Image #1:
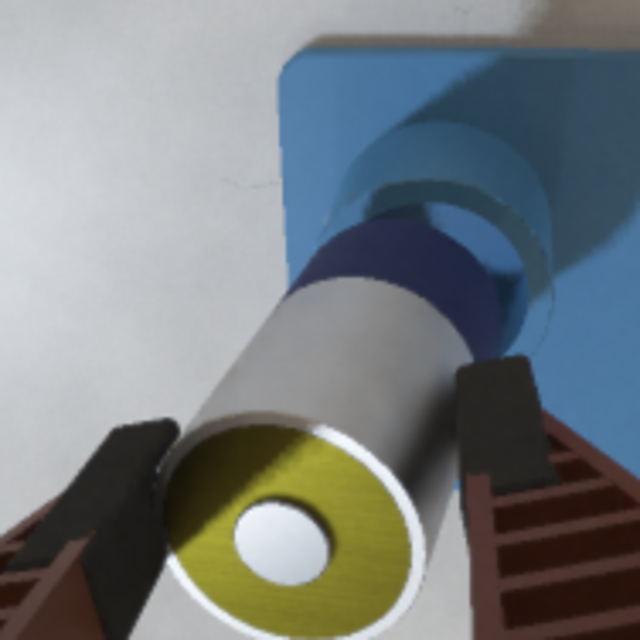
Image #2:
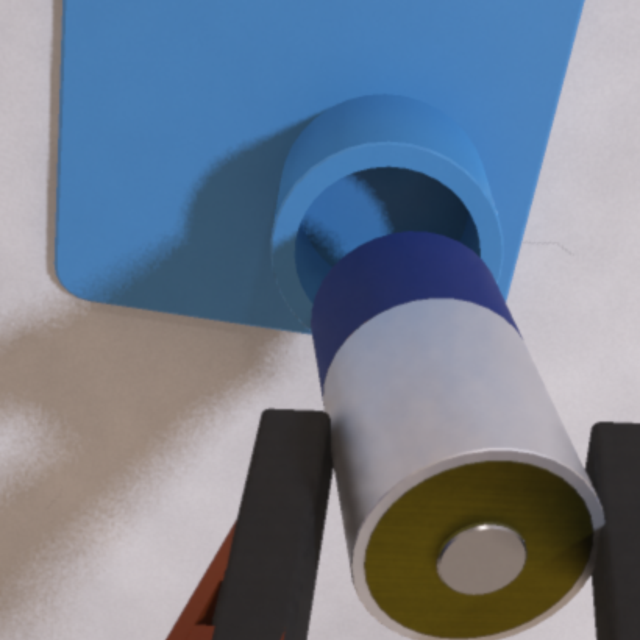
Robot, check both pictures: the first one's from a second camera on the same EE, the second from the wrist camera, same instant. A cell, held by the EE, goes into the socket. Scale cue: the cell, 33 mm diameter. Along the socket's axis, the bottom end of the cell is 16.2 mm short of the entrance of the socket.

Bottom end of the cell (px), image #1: [398, 317]
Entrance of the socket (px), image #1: [429, 296]
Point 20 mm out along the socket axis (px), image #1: [419, 351]
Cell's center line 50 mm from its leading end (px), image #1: [310, 488]
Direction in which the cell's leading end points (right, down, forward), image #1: [0.20, -0.40, 0.90]
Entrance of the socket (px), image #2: [388, 256]
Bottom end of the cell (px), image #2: [406, 318]
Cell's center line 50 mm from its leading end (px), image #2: [463, 500]
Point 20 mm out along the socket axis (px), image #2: [391, 304]
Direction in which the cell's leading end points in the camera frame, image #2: [-0.19, -0.56, 0.81]
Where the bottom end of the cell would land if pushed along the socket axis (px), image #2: [403, 279]
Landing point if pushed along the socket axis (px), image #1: [408, 274]
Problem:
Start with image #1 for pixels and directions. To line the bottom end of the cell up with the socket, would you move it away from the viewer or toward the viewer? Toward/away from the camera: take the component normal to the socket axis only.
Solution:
Away
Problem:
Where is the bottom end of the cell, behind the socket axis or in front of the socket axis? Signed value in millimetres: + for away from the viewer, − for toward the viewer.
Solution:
-3.2
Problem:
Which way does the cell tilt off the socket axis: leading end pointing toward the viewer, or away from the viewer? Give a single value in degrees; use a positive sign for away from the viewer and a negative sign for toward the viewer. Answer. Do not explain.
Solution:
+0.6
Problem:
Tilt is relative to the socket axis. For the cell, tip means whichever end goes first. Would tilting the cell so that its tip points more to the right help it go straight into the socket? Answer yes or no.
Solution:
no
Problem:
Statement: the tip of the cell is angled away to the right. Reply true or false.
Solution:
true
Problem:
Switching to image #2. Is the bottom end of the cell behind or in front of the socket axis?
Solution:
Behind
